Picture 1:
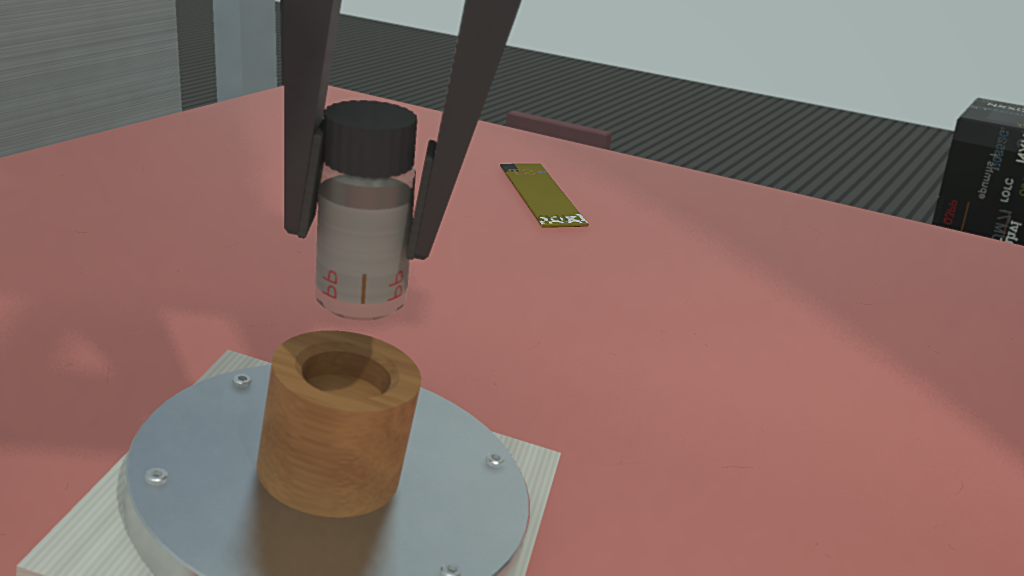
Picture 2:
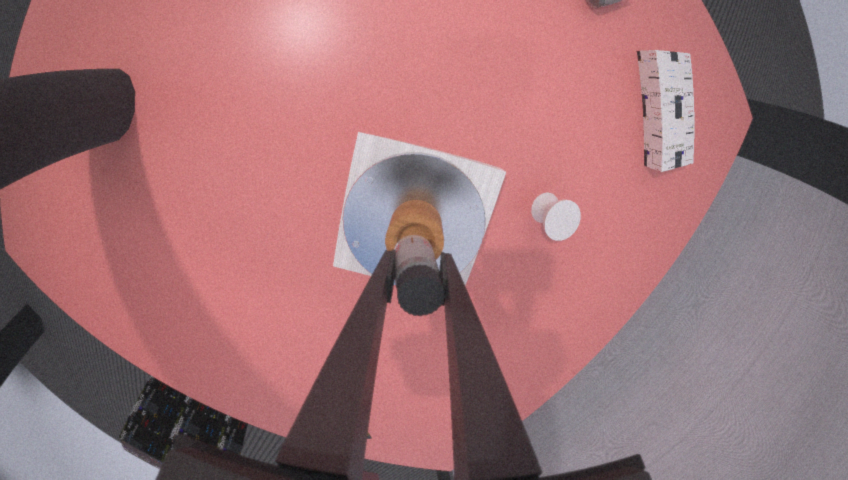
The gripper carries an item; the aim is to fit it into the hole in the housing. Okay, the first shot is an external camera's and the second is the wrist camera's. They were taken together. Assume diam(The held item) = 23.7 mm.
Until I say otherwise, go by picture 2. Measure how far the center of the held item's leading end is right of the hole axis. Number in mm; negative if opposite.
0
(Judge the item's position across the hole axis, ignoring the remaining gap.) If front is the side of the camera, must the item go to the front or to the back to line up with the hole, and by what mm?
To the back, 4 mm.
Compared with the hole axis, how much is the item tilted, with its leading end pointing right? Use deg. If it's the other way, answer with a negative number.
-6.6
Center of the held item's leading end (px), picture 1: (360, 302)
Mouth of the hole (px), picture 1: (347, 368)
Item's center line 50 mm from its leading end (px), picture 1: (370, 119)
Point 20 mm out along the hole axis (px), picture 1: (359, 305)
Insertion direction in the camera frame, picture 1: [-0.22, 0.87, 0.43]
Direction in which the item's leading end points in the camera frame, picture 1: [-0.11, 0.89, 0.45]
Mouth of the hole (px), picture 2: (414, 242)
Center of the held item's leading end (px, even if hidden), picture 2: (413, 251)
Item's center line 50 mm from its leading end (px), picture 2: (420, 295)
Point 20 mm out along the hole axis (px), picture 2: (413, 254)
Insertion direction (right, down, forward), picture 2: [0.01, -0.39, 0.92]
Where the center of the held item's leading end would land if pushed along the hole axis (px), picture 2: (414, 237)
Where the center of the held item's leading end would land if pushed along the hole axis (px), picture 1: (347, 375)
